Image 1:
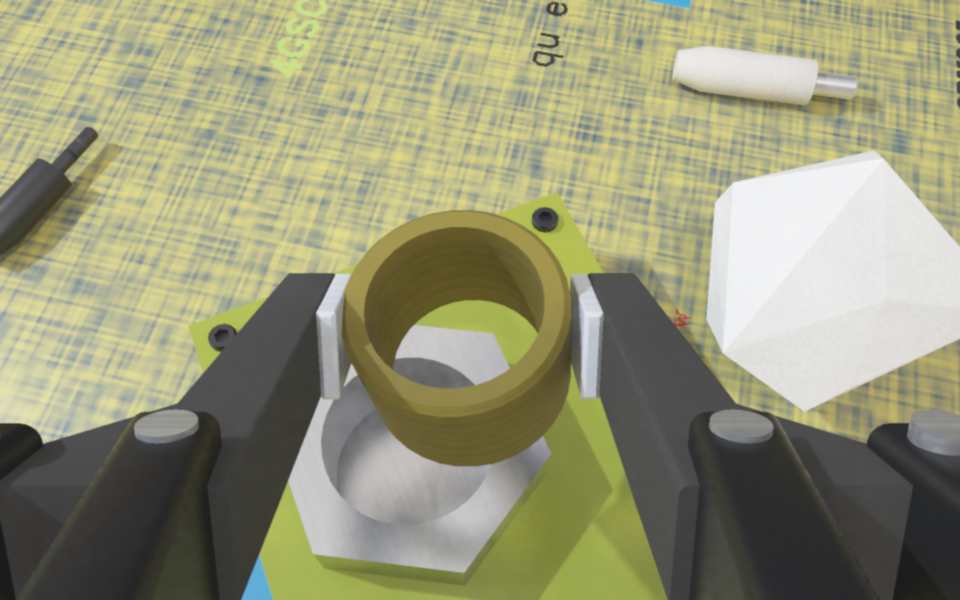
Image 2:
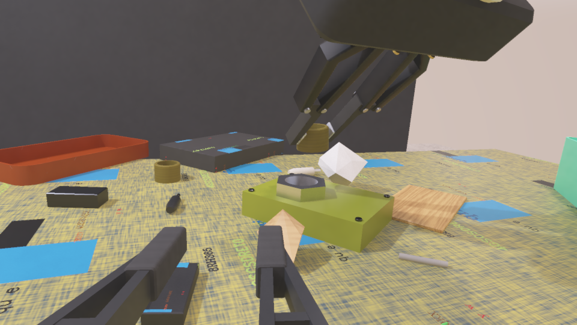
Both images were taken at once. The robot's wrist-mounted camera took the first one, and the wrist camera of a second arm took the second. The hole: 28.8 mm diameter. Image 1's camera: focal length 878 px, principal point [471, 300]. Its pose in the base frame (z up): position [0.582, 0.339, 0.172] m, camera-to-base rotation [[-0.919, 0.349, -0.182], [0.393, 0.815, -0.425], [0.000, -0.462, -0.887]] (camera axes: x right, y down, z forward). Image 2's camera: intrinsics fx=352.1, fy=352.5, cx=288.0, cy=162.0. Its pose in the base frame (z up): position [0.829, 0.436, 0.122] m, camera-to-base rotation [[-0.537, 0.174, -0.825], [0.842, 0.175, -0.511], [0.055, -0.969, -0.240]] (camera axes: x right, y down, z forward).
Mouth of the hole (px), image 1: [408, 437]
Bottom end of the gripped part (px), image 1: [470, 369]
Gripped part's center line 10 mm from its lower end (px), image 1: [462, 338]
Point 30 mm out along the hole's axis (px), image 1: [394, 364]
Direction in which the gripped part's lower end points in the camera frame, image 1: [0.10, 0.46, 0.88]
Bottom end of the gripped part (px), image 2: [312, 148]
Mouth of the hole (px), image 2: [301, 180]
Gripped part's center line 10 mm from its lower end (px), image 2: [312, 137]
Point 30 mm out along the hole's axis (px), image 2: [303, 146]
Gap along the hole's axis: 27.7 mm
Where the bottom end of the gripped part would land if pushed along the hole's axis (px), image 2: [310, 179]
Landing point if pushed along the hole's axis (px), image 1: [470, 435]
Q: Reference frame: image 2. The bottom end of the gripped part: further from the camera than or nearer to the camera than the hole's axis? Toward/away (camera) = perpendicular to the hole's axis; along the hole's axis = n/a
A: Further
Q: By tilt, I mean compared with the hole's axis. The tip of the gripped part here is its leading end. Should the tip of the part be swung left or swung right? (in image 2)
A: It should be swung left.
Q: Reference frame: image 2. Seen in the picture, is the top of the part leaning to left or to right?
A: left
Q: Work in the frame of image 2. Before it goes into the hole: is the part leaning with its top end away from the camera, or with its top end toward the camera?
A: toward
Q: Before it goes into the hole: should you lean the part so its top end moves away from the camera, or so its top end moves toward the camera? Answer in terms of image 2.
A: away
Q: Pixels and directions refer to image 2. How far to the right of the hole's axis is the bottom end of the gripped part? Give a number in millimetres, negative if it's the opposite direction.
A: 7.8
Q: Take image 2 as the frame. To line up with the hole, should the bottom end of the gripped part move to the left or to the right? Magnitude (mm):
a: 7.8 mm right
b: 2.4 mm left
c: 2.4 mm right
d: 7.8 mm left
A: d
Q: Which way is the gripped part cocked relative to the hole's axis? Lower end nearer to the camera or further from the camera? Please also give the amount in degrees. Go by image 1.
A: 1 deg nearer
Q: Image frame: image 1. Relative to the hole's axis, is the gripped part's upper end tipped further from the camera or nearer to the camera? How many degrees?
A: 1 deg further
